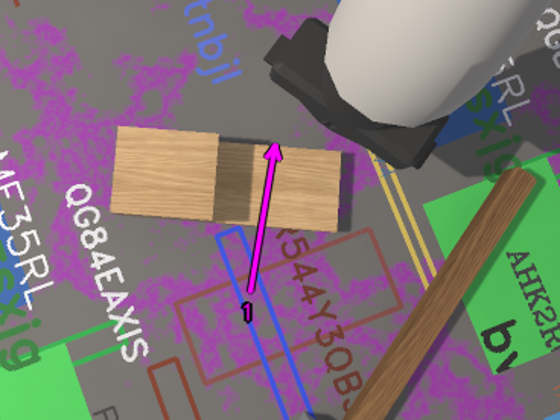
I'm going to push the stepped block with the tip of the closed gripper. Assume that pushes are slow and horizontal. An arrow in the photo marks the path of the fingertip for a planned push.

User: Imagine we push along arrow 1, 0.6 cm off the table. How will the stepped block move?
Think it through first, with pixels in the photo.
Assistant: The push goes from (250, 291) to (275, 145).
In the photo, it goes mostly up.
The center of mass is at (199, 179).
The push's line passes right of the center of mass.
Pushing up, right of the center of mass, turns it counterclockwise.
Answer: It slides, and turns counterclockwise by about 45° (seen from above).
